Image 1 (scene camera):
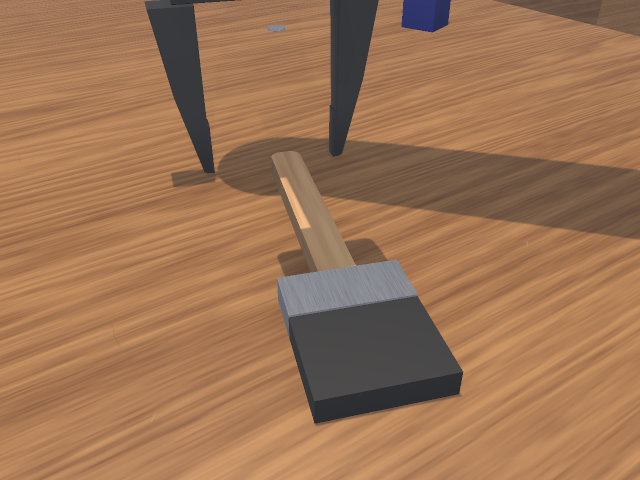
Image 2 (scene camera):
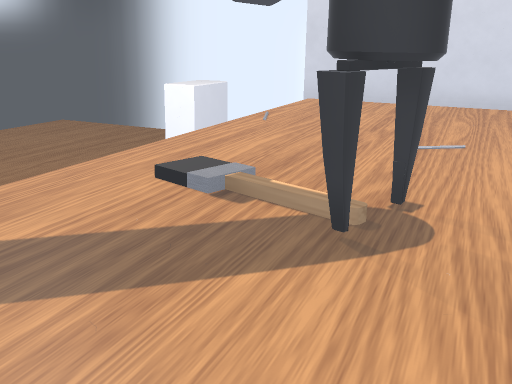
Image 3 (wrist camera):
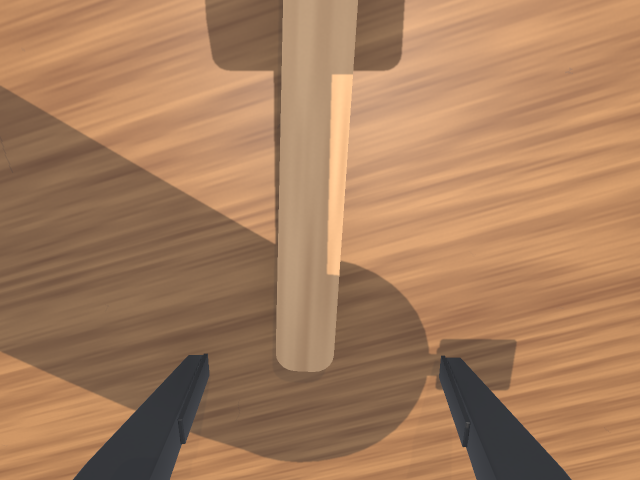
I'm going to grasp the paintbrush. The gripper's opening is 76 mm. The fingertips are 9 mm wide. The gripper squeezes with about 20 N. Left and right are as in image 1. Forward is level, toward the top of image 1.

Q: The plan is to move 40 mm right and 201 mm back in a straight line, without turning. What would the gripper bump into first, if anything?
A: The paintbrush
